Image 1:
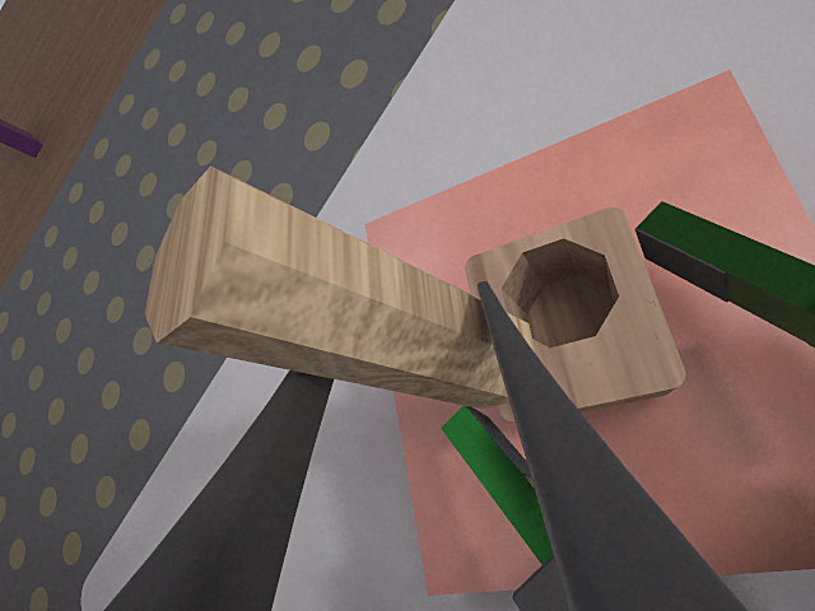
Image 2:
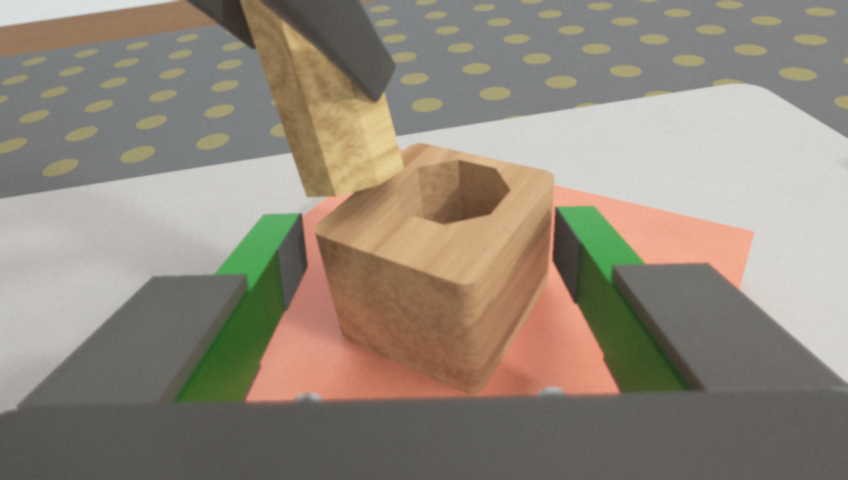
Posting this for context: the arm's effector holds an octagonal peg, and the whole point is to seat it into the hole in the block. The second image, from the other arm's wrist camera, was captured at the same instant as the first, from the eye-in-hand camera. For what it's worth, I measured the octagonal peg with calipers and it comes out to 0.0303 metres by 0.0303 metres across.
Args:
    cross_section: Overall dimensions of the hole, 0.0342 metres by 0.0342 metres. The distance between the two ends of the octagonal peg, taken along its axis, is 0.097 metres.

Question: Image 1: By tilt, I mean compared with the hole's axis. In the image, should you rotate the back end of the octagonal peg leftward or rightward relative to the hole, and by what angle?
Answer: Rightward, 17.2°

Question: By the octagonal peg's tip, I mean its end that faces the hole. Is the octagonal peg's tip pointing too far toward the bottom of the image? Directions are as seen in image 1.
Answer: Yes

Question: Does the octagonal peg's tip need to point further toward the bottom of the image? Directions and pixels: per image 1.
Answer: No

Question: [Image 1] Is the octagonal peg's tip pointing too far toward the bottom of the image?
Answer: Yes

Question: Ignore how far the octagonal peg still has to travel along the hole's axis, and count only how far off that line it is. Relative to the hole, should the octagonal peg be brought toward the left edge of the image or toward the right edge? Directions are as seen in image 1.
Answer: It should be brought toward the right edge.

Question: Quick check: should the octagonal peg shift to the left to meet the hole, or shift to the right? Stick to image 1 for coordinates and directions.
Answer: It should shift to the right.

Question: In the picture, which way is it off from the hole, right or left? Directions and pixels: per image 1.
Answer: left

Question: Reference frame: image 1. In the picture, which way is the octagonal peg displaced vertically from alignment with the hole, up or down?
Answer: Down

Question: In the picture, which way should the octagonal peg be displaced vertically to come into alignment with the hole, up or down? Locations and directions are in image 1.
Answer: Up
